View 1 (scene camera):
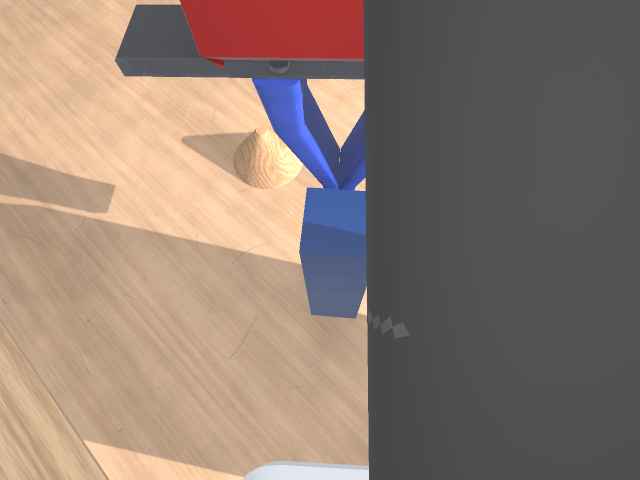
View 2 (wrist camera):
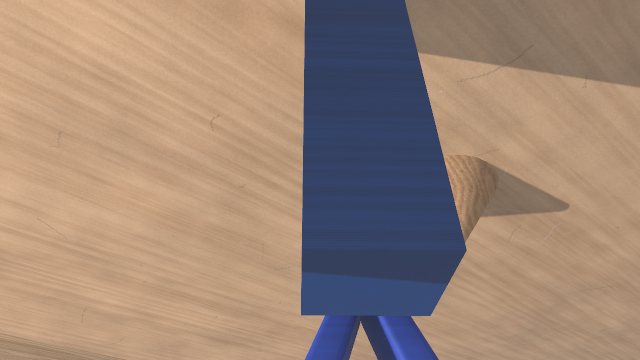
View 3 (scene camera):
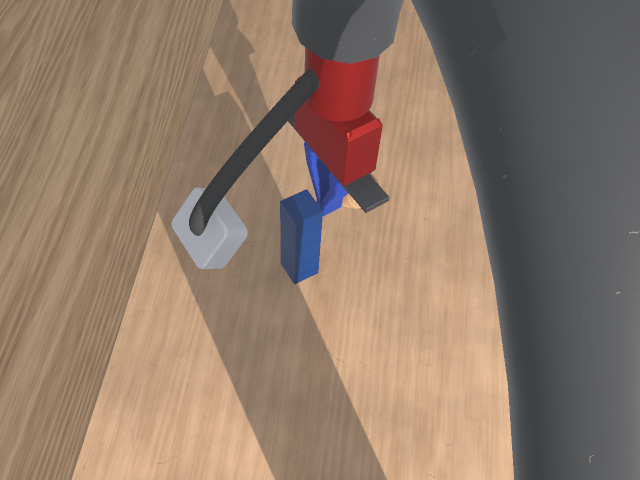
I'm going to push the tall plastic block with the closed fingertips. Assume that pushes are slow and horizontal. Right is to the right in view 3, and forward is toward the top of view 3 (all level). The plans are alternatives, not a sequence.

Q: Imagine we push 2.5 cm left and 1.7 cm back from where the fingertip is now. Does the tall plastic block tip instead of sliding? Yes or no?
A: Yes

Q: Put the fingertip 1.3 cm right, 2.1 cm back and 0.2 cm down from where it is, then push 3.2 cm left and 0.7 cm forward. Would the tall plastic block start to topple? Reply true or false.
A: true

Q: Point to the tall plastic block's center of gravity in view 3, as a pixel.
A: (300, 239)

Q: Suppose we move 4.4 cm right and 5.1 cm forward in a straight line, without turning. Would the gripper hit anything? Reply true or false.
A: false

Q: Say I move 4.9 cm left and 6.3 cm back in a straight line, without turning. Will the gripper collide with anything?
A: Yes

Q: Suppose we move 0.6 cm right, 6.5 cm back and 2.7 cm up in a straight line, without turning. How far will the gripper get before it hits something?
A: About 1.5 cm

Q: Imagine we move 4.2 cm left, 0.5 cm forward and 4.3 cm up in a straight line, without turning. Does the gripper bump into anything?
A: Yes
